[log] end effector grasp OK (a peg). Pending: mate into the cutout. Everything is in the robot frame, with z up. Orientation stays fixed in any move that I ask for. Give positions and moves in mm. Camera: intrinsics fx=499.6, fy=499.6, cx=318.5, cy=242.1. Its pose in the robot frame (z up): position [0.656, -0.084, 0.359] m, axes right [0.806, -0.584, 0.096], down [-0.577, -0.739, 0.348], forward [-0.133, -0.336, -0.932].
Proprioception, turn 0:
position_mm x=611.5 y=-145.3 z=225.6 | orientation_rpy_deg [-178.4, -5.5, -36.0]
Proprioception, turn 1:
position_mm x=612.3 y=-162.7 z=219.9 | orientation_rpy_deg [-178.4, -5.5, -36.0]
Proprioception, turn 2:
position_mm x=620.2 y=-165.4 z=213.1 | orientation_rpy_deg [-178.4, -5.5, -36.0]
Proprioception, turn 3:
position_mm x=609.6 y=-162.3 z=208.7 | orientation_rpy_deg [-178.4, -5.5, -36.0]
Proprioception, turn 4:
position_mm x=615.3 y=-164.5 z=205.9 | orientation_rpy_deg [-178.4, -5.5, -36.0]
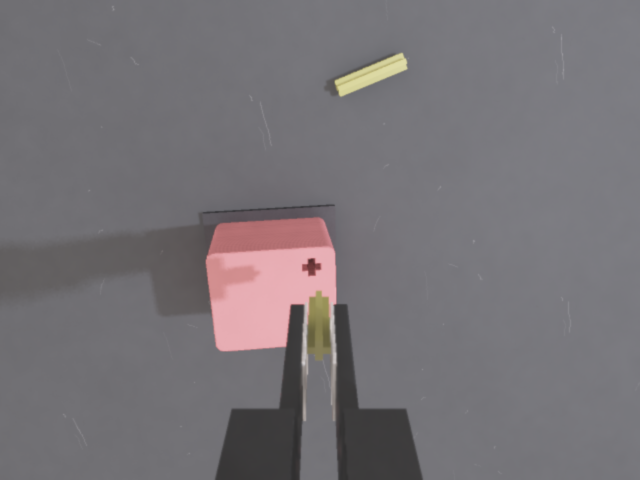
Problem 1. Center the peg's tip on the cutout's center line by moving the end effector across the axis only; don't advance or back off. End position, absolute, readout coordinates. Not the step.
x=614.8 y=-165.3 z=205.9

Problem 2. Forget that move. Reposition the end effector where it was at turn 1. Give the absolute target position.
x=612.3 y=-162.7 z=219.9

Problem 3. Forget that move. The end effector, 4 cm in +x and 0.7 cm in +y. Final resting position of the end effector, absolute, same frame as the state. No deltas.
x=655.3 y=-157.5 z=205.9
